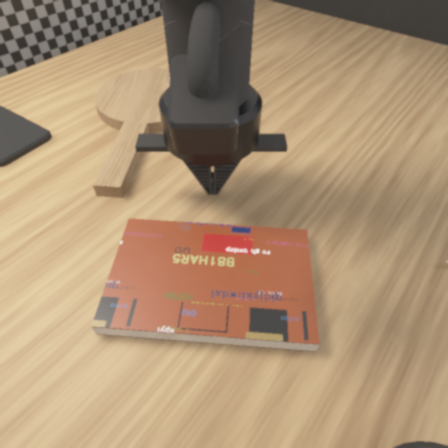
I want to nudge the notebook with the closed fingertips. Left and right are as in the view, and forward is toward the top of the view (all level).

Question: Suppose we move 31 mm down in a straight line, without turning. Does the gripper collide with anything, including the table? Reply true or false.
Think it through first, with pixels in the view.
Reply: Path of the gripper's tip: (212, 191) to (213, 214)
Height above the table: 4 mm to -27 mm
After 4 mm, a finger hits the table at (212, 197).
Answer: true
